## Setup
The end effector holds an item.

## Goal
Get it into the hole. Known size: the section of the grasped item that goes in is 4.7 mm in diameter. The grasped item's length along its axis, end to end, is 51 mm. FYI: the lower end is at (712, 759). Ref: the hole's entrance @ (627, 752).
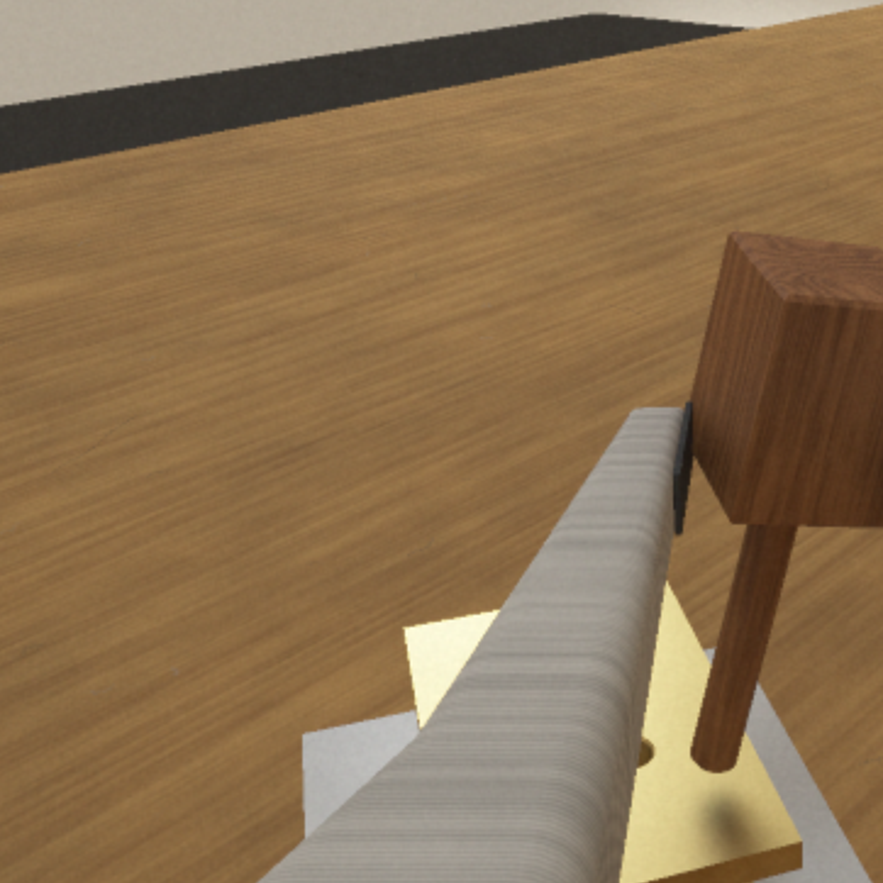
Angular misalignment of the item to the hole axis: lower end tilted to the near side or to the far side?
far side
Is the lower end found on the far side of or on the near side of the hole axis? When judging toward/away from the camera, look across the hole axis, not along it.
near side
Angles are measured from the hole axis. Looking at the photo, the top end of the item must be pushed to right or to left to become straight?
left
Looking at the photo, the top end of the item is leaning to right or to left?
right
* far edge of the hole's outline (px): (627, 737)
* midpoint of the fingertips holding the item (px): (796, 429)
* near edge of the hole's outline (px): (627, 768)
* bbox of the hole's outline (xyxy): [603, 736, 652, 768]
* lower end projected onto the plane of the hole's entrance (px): (713, 782)
